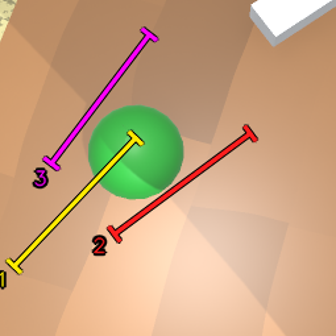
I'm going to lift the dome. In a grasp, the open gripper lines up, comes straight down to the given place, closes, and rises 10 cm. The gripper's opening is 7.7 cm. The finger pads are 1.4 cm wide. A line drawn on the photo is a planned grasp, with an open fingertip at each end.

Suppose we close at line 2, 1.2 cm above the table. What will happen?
The fingers miss it, and close on air.
